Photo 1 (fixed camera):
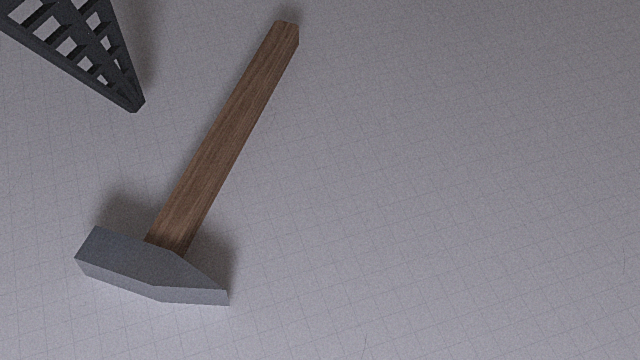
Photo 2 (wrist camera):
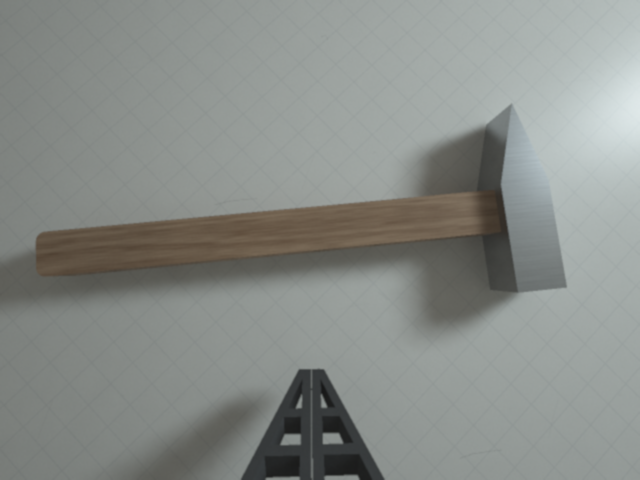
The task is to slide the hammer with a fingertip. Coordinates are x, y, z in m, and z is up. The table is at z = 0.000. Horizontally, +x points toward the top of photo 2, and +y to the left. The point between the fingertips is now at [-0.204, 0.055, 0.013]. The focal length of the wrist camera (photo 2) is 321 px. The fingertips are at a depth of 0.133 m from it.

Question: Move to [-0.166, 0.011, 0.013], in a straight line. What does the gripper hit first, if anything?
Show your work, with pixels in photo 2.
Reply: Path of the gripper's tip: [311, 375] to [413, 282]
Height above the table: 0.013 m to 0.013 m
Nothing is in the way.
Answer: Nothing
